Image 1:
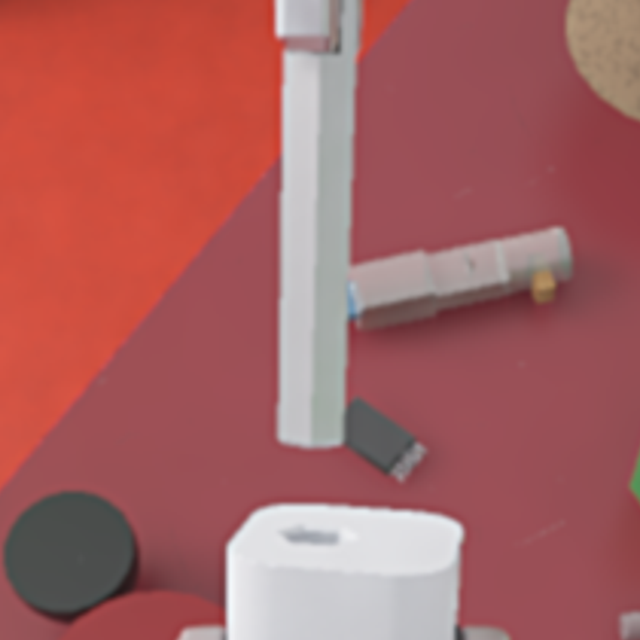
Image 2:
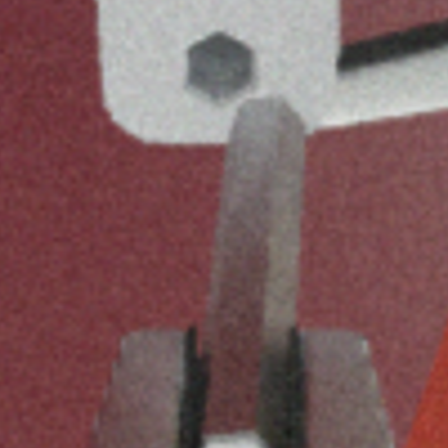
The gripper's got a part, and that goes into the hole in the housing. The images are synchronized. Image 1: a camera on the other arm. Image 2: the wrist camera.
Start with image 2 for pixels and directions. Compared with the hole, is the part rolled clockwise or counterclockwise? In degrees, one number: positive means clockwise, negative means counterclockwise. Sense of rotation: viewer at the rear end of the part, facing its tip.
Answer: 21.2

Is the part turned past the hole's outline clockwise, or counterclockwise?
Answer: clockwise

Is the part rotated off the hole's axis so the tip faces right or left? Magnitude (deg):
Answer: 1.3° right

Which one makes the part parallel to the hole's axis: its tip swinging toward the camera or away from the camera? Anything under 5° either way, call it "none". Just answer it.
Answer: none

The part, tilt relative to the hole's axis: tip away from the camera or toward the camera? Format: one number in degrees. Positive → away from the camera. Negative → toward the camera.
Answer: -0.1

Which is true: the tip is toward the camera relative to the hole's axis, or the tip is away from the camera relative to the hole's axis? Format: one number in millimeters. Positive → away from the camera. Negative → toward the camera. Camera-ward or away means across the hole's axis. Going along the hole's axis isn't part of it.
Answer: 0
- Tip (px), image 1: (311, 441)
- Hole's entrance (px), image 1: (317, 534)
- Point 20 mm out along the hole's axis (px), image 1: (321, 354)
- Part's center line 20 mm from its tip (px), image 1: (315, 242)
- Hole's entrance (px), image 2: (218, 68)
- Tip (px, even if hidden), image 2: (267, 125)
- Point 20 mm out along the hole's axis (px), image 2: (209, 168)
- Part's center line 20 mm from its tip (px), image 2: (257, 237)
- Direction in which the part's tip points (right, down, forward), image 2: [0.06, -0.61, 0.79]
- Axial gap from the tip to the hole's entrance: 12 mm
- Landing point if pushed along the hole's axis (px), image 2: (270, 68)
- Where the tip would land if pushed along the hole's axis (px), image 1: (309, 547)
